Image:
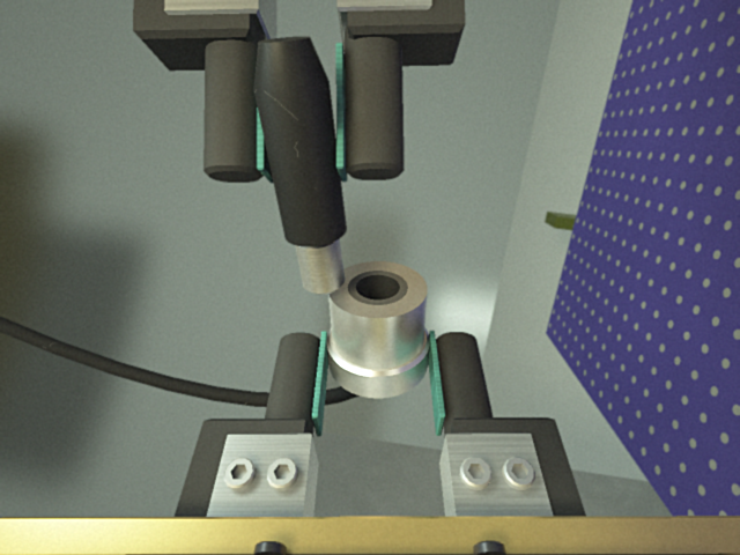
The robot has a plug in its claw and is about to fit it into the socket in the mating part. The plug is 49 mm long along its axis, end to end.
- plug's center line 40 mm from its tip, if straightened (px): (308, 99)
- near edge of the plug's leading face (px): (324, 294)
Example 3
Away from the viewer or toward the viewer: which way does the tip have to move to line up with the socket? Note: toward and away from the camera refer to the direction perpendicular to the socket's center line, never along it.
away
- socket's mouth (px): (377, 287)
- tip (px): (324, 286)
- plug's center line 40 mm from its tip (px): (294, 100)
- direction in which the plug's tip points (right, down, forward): [0.07, 0.83, 0.55]
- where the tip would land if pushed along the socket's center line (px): (325, 293)
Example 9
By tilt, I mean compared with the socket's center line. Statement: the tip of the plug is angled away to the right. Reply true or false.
true
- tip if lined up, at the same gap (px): (377, 280)
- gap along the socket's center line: 1.9 mm
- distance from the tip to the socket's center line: 12.2 mm
